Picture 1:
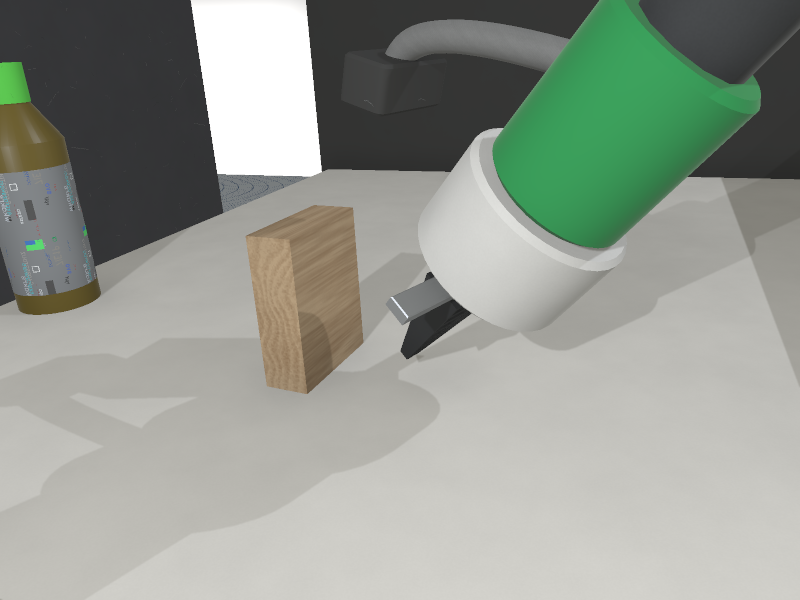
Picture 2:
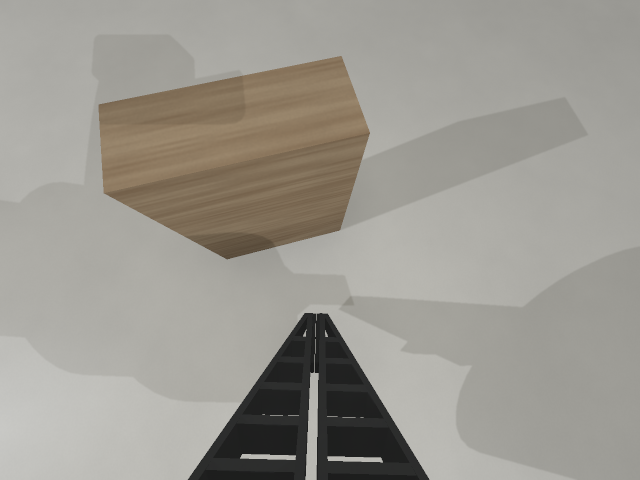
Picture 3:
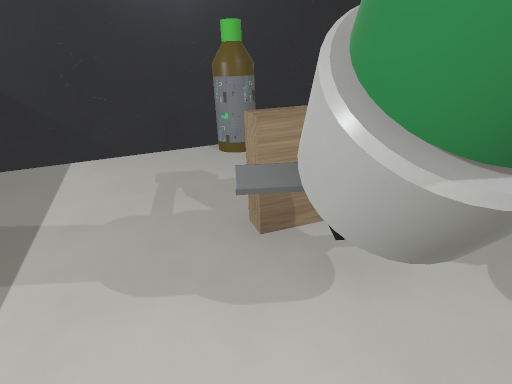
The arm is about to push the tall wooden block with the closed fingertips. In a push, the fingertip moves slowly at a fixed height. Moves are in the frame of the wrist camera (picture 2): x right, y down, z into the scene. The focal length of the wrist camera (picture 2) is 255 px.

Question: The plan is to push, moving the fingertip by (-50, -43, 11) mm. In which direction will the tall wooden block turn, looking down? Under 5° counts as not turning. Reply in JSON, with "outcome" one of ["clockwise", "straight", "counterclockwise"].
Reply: {"outcome": "clockwise"}

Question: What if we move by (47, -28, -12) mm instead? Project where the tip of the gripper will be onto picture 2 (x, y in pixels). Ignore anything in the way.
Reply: (421, 262)

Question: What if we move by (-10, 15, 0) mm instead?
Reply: (296, 348)
